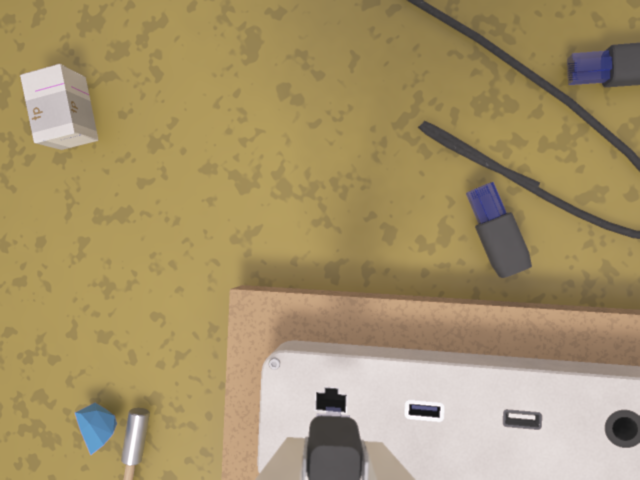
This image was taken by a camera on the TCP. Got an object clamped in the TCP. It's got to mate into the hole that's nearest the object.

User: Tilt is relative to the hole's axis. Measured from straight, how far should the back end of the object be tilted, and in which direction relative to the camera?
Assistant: 5°, away from the camera
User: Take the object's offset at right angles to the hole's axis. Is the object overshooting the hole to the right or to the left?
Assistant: right
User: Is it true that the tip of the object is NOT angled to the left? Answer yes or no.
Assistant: no
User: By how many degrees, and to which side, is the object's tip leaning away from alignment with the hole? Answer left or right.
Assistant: 6 degrees, left
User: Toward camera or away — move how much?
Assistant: 2 mm away from the camera.
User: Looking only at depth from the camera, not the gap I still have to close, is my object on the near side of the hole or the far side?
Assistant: It's on the near side.
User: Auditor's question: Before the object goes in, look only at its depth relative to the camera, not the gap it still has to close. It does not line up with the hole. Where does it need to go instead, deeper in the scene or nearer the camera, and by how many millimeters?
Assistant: Deeper in the scene, 2 mm
